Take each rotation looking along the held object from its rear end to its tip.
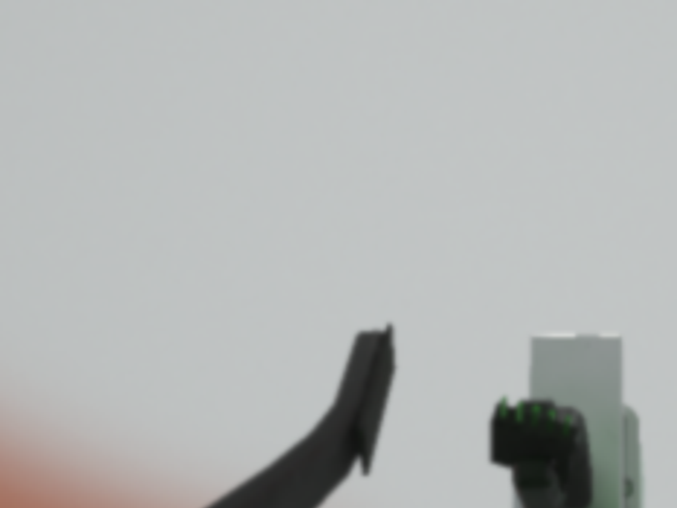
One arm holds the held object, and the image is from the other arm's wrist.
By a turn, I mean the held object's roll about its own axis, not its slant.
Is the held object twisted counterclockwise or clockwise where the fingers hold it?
counterclockwise
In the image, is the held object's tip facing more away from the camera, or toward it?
toward
